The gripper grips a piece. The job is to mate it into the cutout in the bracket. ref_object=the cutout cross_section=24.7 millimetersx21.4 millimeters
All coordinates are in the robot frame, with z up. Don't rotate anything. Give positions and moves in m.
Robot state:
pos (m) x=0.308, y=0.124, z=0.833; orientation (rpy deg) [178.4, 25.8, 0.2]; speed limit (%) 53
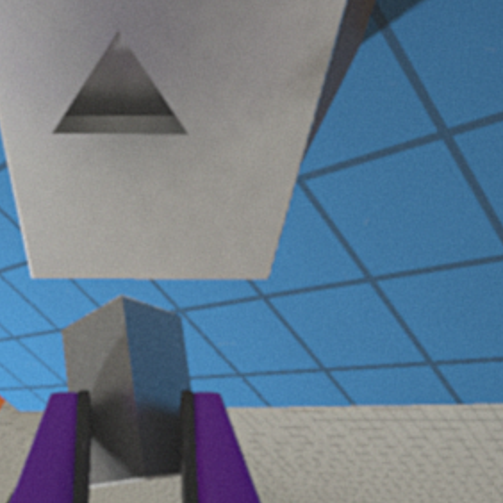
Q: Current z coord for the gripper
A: 0.833 m
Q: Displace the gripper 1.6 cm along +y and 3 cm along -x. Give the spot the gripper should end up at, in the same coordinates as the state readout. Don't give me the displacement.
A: x=0.278, y=0.140, z=0.833
